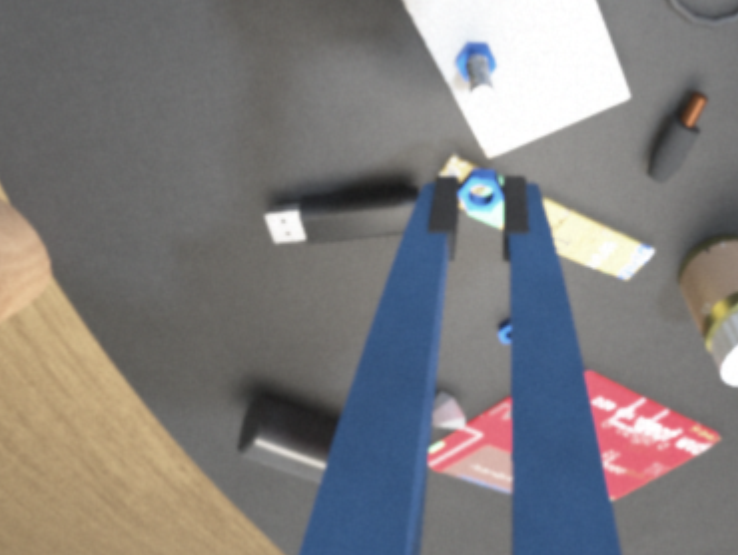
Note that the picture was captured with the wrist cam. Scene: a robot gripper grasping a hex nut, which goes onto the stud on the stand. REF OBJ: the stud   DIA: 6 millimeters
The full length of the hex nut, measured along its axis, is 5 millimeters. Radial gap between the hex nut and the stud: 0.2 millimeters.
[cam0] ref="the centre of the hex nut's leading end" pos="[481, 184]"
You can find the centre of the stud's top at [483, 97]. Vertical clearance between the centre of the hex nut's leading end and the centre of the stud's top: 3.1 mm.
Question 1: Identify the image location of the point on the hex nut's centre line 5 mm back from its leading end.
[481, 195]
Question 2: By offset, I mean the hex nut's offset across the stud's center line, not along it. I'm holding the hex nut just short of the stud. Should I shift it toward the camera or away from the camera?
I should shift it toward the camera.
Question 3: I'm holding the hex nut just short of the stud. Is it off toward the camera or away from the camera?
It's off away from the camera.
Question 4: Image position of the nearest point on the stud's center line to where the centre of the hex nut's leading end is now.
[484, 103]
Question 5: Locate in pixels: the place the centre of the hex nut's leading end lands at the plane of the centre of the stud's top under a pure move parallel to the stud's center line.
[480, 177]
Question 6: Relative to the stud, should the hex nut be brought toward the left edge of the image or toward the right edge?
It should be brought toward the right edge.
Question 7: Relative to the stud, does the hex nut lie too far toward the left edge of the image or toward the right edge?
It lies too far toward the left edge.
